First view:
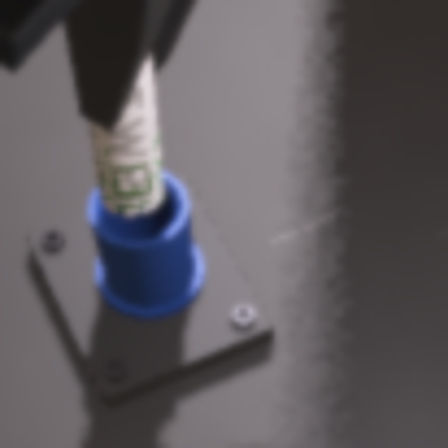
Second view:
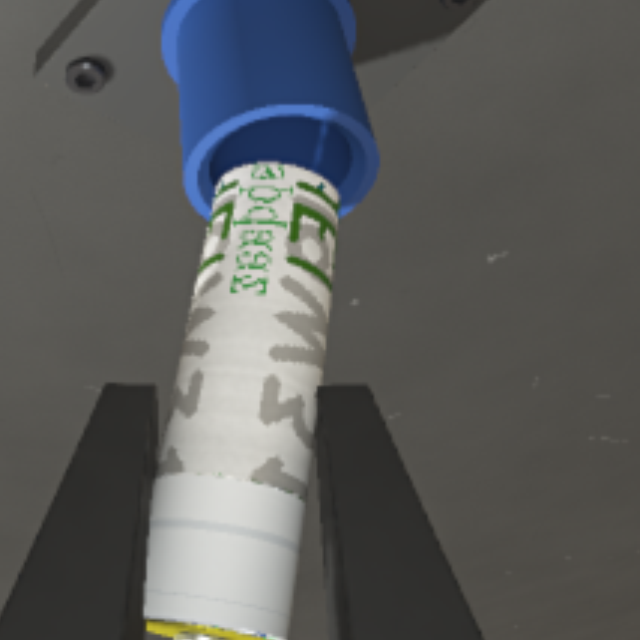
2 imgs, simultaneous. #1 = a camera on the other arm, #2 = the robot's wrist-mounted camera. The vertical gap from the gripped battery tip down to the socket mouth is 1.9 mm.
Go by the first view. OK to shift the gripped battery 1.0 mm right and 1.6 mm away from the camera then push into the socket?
No. That move goes the wrong way. Tilt the gripped battery's tail end 3° left and 15° toward the camera, pivoting on its tip. Move the gripped battery 1.0 mm right and 1.6 mm toward the camera. Then slide it straight in.
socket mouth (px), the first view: x=138, y=206
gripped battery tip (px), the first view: x=132, y=196
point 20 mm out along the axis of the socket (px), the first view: x=127, y=145
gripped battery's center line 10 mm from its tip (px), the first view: x=127, y=158
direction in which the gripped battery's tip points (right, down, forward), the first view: [-0.01, 0.67, 0.74]
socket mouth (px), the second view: x=282, y=175
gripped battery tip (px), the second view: x=278, y=197
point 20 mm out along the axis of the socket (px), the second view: x=307, y=318
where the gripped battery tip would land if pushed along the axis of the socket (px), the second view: x=276, y=186
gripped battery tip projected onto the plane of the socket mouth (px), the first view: x=133, y=201
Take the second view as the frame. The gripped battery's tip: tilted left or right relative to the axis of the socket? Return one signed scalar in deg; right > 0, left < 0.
+15
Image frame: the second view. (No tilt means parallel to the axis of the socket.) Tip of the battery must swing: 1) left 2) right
1
